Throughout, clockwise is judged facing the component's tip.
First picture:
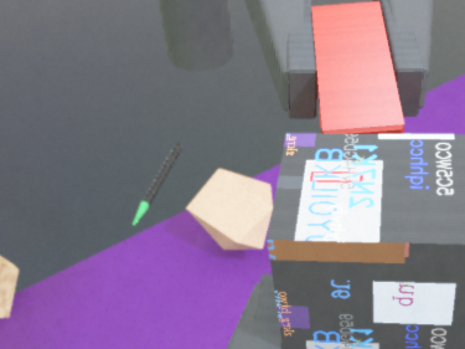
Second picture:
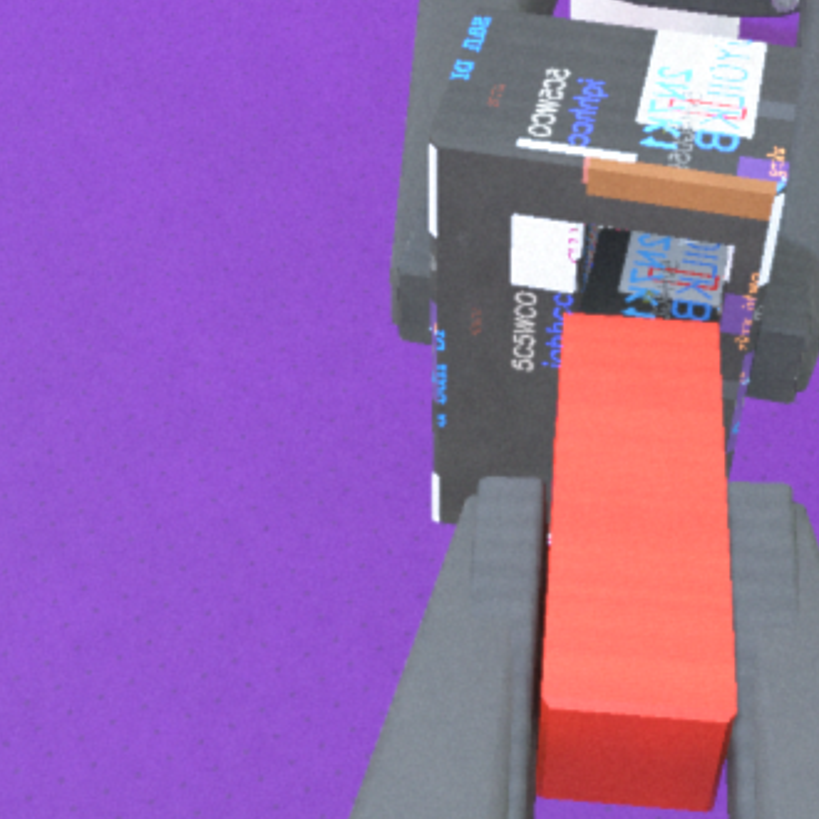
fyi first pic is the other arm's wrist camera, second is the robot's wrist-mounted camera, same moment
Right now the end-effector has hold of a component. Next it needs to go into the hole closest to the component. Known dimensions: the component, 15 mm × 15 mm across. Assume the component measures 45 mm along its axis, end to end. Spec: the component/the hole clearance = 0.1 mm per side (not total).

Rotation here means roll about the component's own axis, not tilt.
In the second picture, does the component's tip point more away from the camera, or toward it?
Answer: Away

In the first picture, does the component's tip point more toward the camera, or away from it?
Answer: Toward

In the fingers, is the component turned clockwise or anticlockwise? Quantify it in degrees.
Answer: 4° anticlockwise
